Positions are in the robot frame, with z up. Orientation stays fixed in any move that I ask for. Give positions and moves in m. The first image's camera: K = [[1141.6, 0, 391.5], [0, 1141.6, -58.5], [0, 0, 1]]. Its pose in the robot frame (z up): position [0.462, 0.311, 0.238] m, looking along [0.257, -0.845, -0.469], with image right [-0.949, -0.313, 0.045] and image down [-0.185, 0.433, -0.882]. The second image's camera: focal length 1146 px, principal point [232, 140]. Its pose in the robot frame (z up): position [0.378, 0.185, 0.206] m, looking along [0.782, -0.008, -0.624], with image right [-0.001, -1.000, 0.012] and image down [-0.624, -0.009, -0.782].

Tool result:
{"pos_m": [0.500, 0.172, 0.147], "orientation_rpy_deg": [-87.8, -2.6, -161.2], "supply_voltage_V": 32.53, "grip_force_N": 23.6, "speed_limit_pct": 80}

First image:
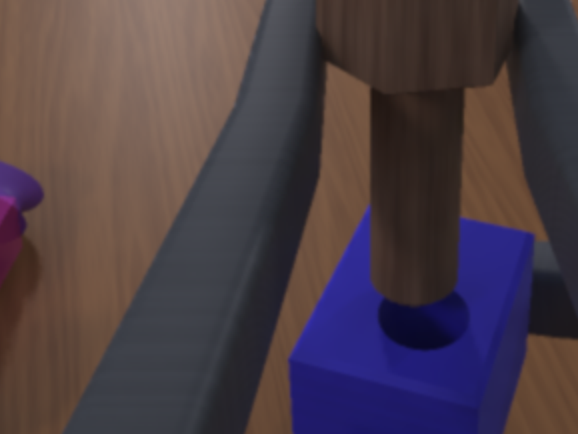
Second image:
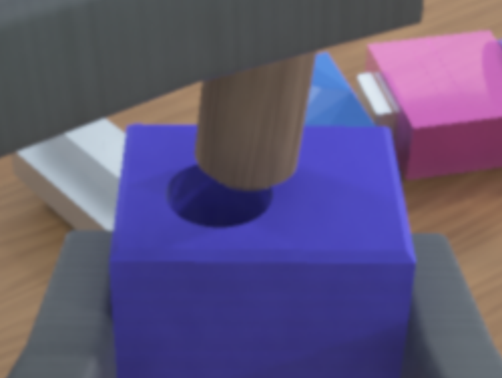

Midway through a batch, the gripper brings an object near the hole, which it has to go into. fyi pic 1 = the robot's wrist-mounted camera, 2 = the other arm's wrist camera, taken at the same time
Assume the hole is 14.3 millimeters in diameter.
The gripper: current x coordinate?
0.500

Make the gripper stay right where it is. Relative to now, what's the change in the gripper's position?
[0.000, 0.000, 0.000]

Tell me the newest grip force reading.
23.6 N
